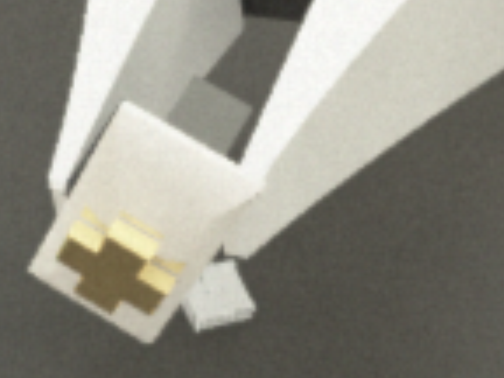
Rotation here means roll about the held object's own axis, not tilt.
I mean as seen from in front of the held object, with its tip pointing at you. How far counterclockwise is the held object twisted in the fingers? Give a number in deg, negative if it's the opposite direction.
-29

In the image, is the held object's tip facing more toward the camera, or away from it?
Toward
